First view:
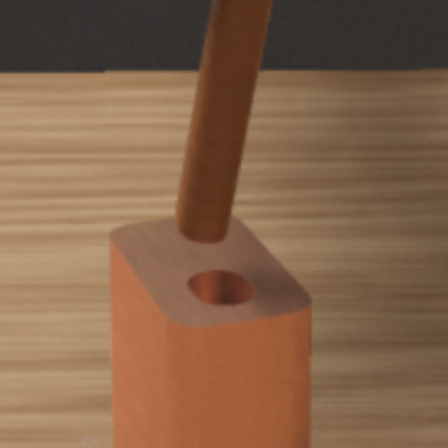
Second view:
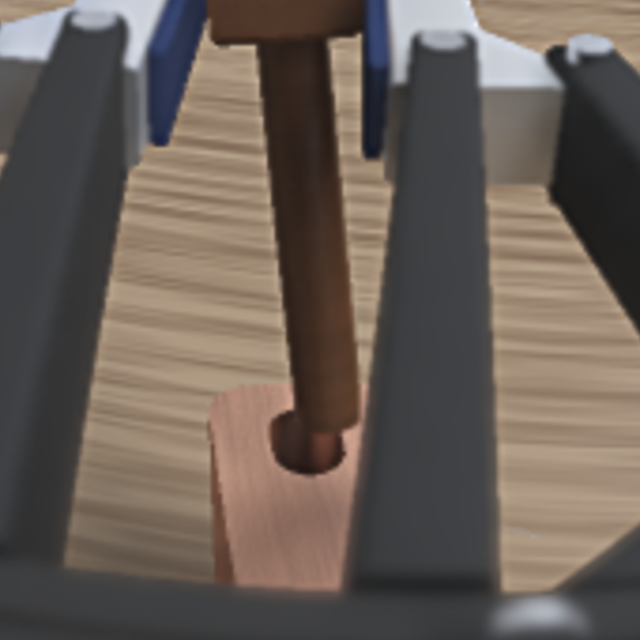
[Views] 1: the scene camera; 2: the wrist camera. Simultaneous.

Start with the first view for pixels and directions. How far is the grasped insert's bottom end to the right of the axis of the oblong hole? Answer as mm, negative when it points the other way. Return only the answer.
-3.7
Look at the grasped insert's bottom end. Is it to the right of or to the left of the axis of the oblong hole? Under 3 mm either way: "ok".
left
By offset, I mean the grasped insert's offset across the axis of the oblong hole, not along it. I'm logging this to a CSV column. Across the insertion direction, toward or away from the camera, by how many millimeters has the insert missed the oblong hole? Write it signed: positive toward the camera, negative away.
-4.1
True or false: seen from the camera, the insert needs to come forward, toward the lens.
True
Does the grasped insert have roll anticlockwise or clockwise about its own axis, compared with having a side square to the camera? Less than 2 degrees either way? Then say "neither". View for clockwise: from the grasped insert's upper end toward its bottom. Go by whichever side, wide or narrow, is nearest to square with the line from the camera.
anticlockwise
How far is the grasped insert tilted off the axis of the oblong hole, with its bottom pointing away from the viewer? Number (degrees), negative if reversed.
11.9
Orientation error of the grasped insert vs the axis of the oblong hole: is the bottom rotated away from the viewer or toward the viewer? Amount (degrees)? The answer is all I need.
away, 11.9 degrees
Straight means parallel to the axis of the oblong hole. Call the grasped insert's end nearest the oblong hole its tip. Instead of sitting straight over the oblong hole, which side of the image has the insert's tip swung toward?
Left
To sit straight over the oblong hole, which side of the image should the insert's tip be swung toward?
Right
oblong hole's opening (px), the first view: (221, 287)
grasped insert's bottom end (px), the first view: (201, 221)
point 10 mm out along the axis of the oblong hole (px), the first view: (221, 237)
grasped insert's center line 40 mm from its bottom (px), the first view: (235, 36)
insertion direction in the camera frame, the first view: [0.01, 0.97, 0.22]
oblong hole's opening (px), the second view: (306, 440)
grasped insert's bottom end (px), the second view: (329, 410)
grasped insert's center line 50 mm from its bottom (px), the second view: (297, 90)
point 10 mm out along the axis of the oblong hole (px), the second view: (308, 396)
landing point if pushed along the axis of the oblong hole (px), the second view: (326, 462)
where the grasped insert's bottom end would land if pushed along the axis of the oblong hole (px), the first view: (201, 278)
